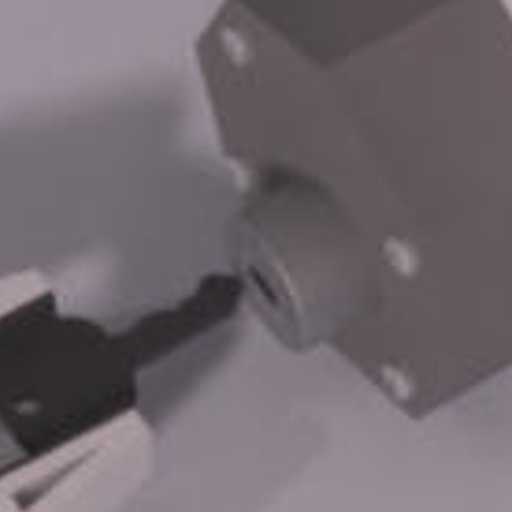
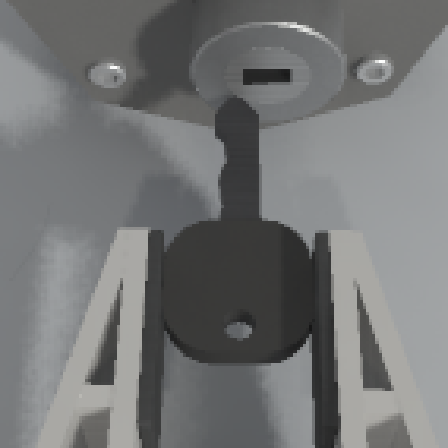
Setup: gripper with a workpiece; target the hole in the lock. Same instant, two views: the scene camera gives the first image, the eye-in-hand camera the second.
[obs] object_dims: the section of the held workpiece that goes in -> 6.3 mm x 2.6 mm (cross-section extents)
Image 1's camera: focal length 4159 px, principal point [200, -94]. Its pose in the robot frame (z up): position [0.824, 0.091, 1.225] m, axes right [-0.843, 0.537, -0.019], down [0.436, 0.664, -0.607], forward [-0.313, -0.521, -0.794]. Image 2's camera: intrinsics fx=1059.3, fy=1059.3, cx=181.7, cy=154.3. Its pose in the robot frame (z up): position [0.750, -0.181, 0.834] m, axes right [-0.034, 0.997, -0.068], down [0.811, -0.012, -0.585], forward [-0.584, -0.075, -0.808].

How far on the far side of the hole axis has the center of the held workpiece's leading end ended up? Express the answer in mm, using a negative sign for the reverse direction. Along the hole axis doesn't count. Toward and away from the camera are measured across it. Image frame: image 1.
6.2
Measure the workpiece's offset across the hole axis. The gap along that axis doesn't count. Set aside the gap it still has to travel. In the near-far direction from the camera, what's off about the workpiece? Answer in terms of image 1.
It's too far from the camera.
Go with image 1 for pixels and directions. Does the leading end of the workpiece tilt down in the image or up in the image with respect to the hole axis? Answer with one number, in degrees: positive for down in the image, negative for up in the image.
-1.0
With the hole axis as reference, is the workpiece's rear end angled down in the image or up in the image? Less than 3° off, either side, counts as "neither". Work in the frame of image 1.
neither
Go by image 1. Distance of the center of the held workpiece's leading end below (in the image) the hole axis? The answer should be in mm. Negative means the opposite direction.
-2.0
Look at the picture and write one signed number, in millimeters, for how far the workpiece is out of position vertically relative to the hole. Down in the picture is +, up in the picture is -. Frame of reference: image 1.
-2.0 mm
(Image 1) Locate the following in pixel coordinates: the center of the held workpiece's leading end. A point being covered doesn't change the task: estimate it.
[239, 283]
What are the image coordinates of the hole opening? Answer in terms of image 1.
[263, 286]
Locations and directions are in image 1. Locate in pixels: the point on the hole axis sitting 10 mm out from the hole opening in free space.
[205, 319]
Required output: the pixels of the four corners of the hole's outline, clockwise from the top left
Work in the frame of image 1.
[250, 262], [277, 297], [277, 310], [250, 275]
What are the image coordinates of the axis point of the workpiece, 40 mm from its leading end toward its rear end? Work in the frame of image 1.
[5, 420]
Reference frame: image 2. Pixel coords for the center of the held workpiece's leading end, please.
[235, 103]
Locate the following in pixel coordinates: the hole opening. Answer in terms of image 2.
[267, 76]
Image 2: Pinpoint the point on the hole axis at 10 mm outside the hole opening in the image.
[268, 132]
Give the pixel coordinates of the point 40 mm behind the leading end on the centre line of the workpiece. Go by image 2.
[239, 357]
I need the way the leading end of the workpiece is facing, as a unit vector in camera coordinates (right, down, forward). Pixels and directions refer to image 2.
[0.02, -0.82, 0.58]
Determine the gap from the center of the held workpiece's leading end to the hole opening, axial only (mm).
1.2 mm
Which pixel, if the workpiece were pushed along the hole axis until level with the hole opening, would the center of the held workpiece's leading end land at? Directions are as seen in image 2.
[235, 97]
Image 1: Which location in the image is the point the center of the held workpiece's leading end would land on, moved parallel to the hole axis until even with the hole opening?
[246, 280]
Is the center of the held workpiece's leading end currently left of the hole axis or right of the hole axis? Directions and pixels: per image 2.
Left
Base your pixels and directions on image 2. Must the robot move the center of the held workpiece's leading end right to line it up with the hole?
Yes
